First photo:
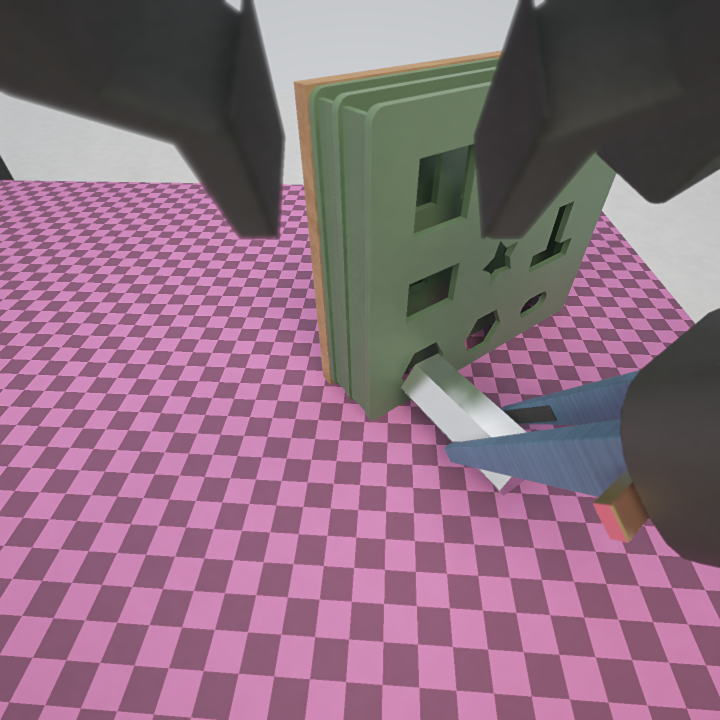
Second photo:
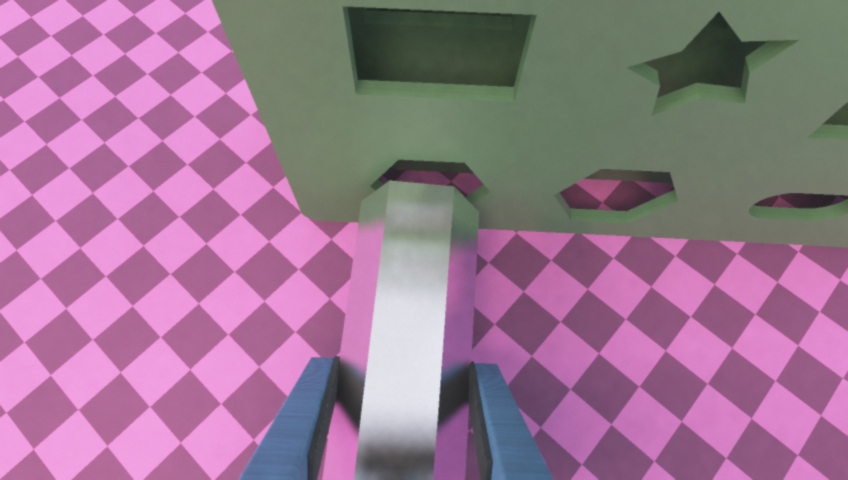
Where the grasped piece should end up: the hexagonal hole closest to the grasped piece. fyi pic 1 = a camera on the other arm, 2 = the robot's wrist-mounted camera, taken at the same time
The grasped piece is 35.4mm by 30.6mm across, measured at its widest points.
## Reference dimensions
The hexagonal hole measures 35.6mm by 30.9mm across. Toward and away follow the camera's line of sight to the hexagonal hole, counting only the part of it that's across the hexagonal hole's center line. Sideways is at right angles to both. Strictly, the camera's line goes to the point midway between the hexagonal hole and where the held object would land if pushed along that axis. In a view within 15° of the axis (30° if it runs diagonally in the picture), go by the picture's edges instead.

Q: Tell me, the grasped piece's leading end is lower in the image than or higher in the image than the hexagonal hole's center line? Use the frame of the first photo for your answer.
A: Lower

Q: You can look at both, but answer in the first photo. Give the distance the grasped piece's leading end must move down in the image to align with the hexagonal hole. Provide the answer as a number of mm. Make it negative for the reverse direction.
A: -5

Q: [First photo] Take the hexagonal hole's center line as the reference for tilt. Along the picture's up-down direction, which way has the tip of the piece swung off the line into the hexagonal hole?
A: Upward

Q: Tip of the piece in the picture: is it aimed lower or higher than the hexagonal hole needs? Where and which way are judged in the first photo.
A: higher

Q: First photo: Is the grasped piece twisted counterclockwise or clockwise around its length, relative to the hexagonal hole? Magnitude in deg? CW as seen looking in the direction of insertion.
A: 1 deg clockwise
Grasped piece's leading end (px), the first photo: [423, 376]
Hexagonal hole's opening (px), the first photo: [423, 366]
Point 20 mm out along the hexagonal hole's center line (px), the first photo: [445, 384]
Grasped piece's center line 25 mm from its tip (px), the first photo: [450, 402]
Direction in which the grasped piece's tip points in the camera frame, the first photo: [-0.56, -0.60, 0.57]
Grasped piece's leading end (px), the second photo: [420, 206]
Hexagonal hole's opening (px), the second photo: [430, 189]
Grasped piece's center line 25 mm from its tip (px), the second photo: [412, 287]
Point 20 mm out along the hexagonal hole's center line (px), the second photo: [427, 251]
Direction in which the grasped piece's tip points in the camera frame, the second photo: [0.09, -0.93, 0.37]
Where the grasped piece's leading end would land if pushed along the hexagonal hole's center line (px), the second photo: [420, 195]
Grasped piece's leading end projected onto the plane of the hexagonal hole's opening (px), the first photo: [419, 372]

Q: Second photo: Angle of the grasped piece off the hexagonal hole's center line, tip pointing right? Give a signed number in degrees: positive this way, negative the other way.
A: 2

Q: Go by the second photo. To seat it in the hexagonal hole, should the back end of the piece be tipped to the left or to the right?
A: right
